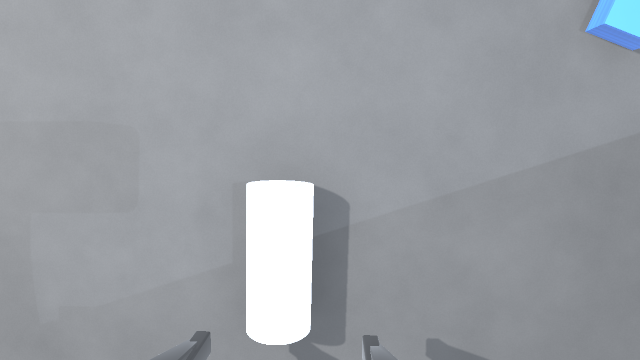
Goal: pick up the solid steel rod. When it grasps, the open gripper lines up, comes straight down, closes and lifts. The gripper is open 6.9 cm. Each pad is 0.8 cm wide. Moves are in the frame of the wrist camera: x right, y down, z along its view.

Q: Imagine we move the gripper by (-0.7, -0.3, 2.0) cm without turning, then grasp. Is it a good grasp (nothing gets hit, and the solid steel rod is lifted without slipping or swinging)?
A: No

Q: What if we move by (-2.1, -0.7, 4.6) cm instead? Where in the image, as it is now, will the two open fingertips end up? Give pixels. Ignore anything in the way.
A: (199, 294) and (316, 296)

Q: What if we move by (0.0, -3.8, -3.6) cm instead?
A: (181, 281) and (373, 285)
